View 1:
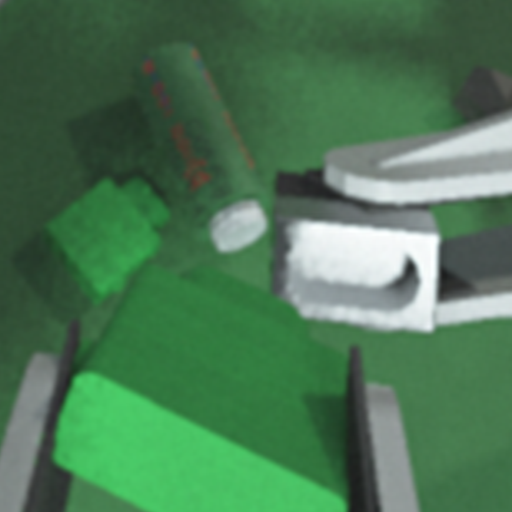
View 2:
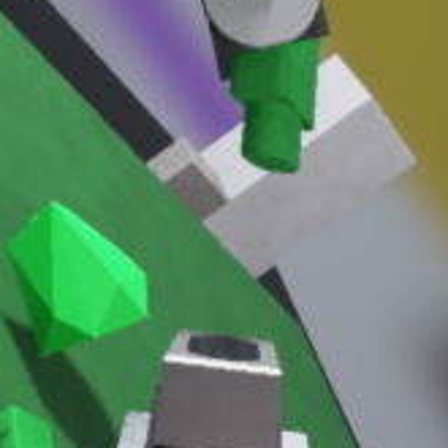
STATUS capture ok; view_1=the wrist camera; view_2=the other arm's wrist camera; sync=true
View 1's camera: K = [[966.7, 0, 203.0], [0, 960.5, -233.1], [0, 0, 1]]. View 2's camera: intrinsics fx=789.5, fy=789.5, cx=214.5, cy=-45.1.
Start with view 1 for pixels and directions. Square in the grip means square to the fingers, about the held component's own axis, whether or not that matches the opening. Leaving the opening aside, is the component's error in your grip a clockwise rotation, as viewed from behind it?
Yes
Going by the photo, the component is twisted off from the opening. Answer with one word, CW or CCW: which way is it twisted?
CW
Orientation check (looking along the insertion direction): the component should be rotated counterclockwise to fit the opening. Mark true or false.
True
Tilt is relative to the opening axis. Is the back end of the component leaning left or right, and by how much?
Left, 5°
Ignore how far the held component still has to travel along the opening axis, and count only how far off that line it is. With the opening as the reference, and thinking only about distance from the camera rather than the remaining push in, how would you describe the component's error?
Closer to the camera than the target
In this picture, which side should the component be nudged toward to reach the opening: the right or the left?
It should be nudged toward the right.
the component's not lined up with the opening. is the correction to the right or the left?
to the right
